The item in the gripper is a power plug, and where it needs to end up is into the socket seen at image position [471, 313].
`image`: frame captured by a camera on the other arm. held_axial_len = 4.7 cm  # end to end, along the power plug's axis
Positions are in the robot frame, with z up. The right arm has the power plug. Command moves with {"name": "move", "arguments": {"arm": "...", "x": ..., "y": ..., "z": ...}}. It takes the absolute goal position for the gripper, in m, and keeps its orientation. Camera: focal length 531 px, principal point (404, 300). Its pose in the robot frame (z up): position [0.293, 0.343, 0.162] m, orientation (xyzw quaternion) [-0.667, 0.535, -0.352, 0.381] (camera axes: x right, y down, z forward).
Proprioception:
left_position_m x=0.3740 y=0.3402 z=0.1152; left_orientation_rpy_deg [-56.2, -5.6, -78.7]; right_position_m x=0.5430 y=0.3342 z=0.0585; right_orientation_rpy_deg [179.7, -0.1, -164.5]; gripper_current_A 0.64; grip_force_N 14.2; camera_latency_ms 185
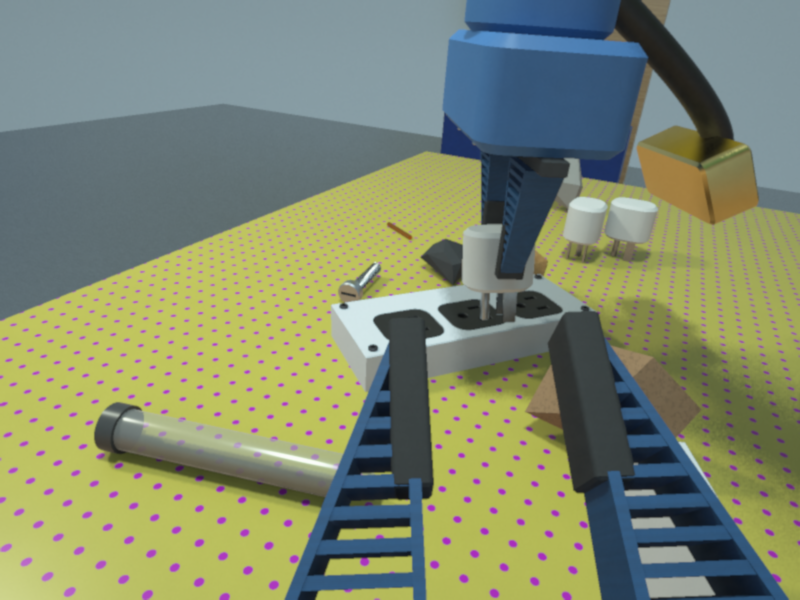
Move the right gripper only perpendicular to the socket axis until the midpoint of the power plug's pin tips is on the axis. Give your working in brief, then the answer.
Now at x=0.5430 y=0.3342 z=0.0585
Move by x=0.0185 y=0.0124 z=0.0000
x: 0.5430 + 0.0185 = 0.5615
y: 0.3342 + 0.0124 = 0.3466
z: 0.0585 + 0.0000 = 0.0585
Answer: {"name": "move", "arguments": {"arm": "right", "x": 0.5615, "y": 0.3466, "z": 0.0585}}
